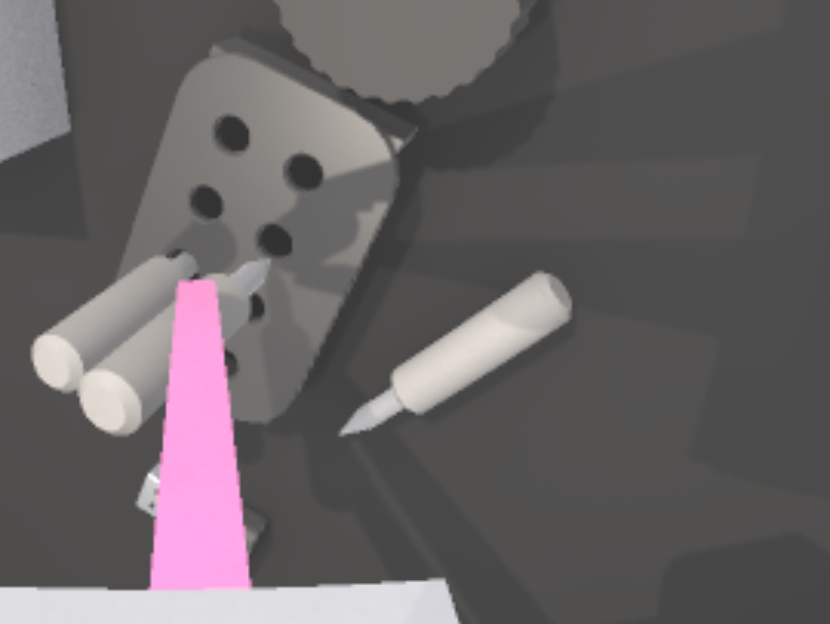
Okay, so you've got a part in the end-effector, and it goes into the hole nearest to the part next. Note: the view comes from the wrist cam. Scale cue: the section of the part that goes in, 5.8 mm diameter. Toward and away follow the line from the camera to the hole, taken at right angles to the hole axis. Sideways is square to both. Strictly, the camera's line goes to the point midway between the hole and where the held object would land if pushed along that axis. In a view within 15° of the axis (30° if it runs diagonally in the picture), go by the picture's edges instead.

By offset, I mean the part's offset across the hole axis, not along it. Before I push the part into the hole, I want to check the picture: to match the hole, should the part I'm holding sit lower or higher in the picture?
higher
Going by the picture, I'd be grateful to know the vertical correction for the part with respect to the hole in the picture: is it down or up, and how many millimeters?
Up, 2.0 mm
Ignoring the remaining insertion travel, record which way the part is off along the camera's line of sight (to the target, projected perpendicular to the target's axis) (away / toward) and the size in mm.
Away, 2.9 mm
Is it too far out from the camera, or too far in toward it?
Too far out from the camera, 2.9 mm.
